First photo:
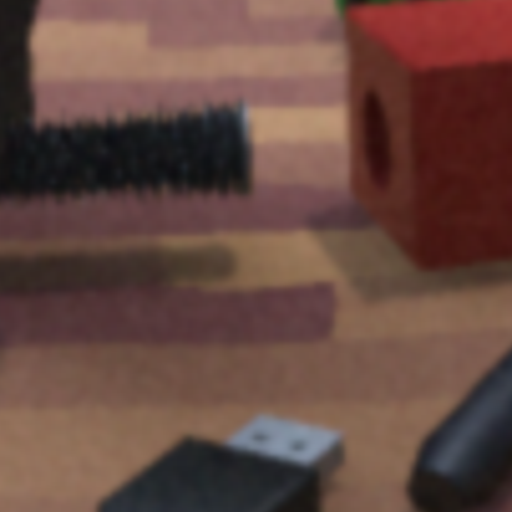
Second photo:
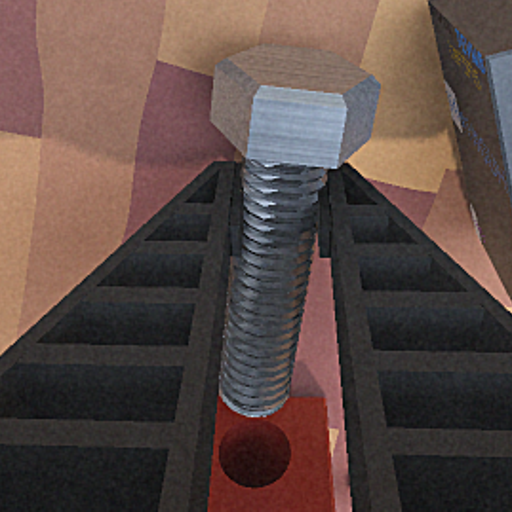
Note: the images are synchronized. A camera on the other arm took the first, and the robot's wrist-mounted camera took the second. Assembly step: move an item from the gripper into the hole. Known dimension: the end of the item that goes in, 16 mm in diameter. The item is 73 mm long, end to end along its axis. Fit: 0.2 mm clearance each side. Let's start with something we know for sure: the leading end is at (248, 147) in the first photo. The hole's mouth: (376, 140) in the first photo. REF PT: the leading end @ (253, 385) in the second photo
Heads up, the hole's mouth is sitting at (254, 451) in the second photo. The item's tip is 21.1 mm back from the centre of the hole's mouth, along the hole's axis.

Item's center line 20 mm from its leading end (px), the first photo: (121, 156)
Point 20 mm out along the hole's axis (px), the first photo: (255, 154)
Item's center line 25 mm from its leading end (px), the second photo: (266, 291)
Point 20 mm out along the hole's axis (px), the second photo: (253, 384)
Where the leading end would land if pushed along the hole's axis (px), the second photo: (254, 456)
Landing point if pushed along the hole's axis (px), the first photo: (376, 133)
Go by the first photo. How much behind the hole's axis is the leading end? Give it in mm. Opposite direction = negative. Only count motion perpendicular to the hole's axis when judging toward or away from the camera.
-0.4
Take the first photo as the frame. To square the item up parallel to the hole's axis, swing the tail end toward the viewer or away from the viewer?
Toward
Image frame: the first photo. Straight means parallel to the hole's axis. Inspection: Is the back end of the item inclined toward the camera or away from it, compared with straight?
The back end is inclined 7° away from the camera.
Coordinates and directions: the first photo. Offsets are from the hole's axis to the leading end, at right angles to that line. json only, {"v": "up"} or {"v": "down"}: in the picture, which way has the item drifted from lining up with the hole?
{"v": "up"}
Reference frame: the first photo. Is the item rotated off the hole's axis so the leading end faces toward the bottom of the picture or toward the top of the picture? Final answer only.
Down
